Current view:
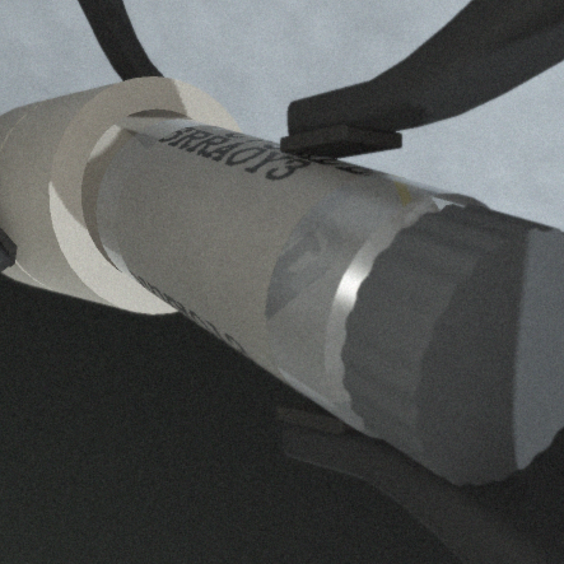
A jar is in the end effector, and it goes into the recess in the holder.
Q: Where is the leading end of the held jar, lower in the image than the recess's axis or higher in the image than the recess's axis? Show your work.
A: Leading end at (172, 203), recess at (162, 197)
Gap along the axis ≈ 11.9 mm
Pushed straight in, it lands at (143, 203)
Its miss has a component of 6.2 px down in the image
Scale that way ≈ 5.0 px/mm
Offset = 6.2 / 5.0 = 1.2 mm
Final answer: Lower
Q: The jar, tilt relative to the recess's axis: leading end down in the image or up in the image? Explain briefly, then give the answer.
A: Leading end at (172, 203)
50 mm back along its center line: (336, 279)
If it were straight, that would be at (347, 207)
The difference has a component of 71.4 px down in the image
At about 7.14 px/mm, that's 71.4 / 7.14 = 10.0 mm
Its back end leans asin(10.0 / 50) = 12° that way, so its leading end points up in the image
Final answer: Up
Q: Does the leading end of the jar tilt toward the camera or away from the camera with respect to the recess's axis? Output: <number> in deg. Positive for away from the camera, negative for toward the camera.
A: 1
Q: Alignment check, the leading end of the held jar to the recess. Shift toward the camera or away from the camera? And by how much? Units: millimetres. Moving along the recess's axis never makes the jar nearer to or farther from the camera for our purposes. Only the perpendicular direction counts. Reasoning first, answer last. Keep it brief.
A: Leading end at (172, 203), recess at (162, 197)
Gap along the axis ≈ 11.9 mm
Pushed straight in, it lands at (143, 203)
Its miss has a component of 19.5 px toward the camera
Scale that way ≈ 4.44 px/mm
Offset = 19.5 / 4.44 = 4.4 mm
Final answer: Away, 4.4 mm
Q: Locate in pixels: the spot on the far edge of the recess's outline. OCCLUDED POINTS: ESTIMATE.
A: (234, 198)
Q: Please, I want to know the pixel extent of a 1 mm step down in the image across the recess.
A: 5.0
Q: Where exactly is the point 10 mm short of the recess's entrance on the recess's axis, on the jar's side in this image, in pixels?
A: (187, 197)
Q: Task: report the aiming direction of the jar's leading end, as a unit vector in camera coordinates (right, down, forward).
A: [-0.55, -0.29, 0.79]
